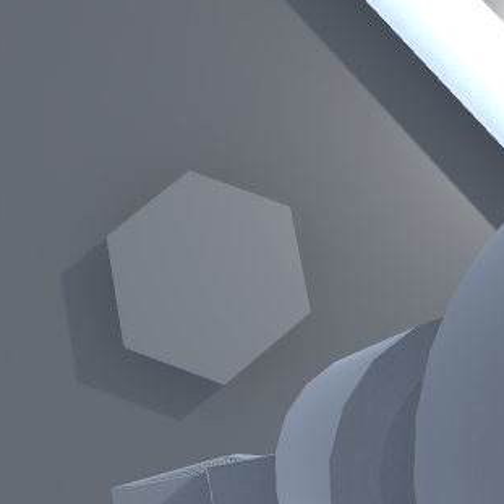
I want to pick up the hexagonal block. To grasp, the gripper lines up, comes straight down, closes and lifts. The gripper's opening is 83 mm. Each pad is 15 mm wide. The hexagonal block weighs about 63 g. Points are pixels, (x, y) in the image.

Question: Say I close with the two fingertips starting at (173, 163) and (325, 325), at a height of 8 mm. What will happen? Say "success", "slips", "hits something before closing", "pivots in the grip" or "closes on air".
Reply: success
